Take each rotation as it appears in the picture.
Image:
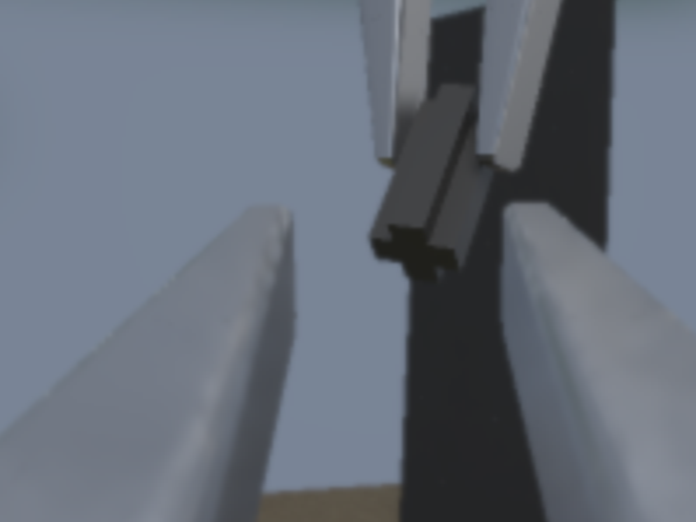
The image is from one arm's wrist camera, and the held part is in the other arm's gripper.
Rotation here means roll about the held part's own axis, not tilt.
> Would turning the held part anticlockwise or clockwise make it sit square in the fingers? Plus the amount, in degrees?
11 degrees anticlockwise

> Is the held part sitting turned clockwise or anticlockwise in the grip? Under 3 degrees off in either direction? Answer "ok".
Clockwise
